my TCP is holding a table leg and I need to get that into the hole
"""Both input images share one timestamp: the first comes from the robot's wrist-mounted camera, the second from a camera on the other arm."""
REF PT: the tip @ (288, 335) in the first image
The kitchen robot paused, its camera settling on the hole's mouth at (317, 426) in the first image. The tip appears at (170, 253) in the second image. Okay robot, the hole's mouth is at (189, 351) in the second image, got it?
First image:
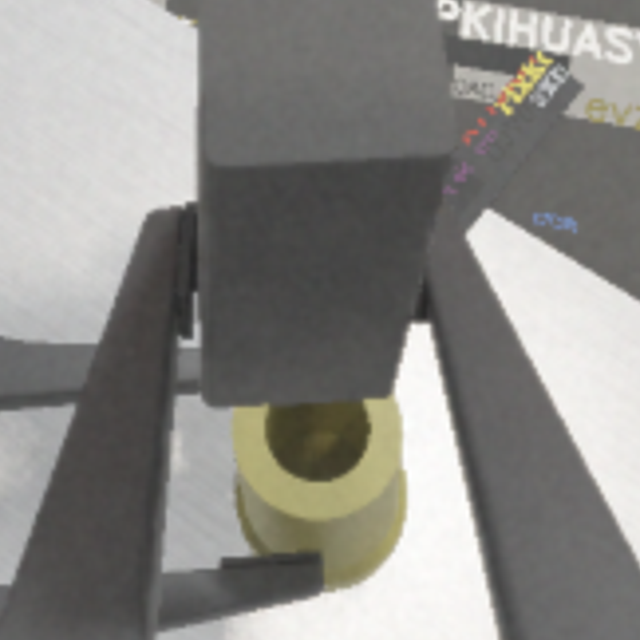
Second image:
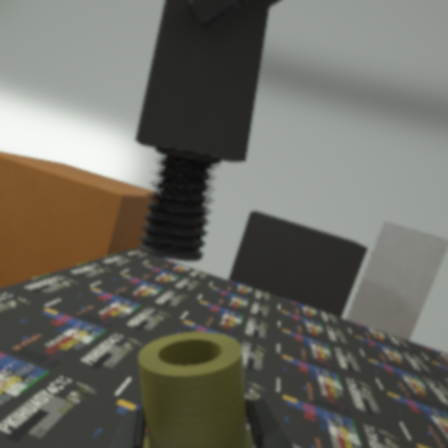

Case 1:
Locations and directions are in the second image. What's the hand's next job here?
Tilt the table leg's tail end 16° left and 2° to the near side, pivoting on its tip. Shift the table leg 3 mm right and 3 mm to the far side. Then slide it straight in.
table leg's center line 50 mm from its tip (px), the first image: (298, 251)
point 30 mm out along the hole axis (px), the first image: (312, 340)
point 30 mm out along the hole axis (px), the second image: (179, 237)
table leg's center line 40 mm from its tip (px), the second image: (202, 77)
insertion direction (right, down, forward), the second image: [0.09, 0.96, 0.25]
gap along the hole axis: 27 mm
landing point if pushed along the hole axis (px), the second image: (180, 357)
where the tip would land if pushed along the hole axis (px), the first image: (295, 411)
